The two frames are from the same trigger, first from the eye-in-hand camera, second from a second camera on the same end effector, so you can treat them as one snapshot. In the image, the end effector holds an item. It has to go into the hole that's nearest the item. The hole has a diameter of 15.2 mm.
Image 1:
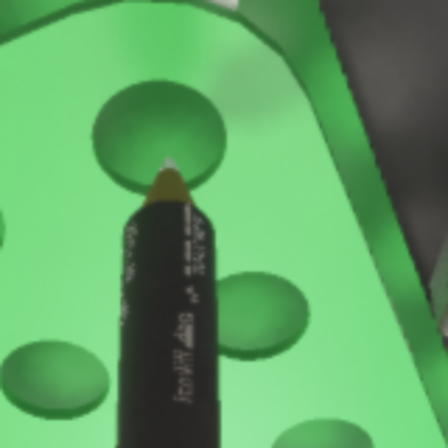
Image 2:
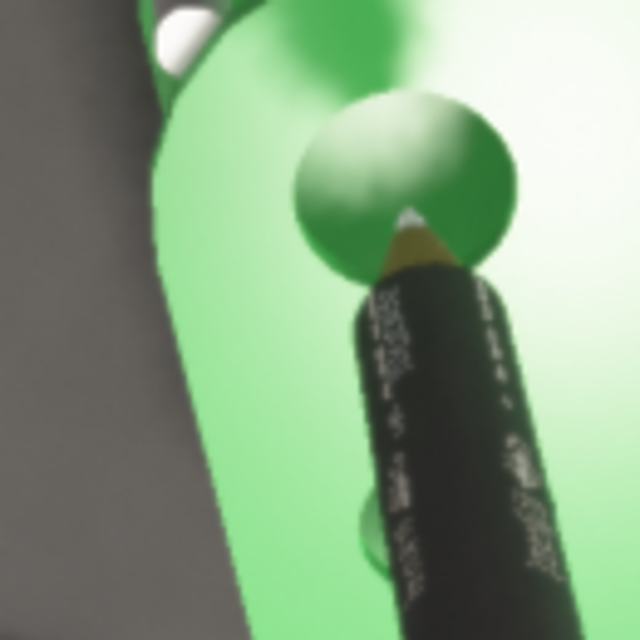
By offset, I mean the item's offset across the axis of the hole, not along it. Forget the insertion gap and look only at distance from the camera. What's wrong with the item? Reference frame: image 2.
Too close to the camera.
